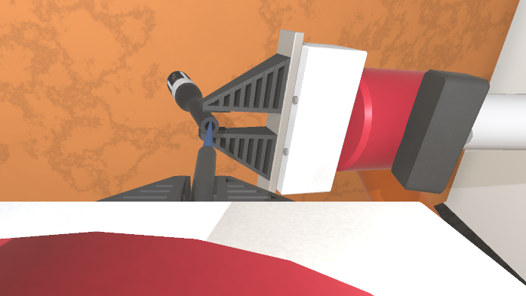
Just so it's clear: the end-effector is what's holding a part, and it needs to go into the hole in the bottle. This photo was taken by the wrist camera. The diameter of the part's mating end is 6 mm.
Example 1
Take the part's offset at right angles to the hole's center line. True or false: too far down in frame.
False

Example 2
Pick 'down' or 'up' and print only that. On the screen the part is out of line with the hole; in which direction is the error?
up

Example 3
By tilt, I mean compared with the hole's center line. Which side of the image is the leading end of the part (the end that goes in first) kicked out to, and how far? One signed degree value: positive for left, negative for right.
-15°

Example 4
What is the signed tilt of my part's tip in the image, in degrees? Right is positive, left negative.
15°
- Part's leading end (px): (210, 122)
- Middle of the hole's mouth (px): (209, 126)
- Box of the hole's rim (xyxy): [204, 121, 215, 131]
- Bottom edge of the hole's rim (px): (210, 131)
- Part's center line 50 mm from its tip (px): (206, 155)
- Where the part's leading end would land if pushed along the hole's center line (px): (210, 121)
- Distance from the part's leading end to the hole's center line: 3 mm
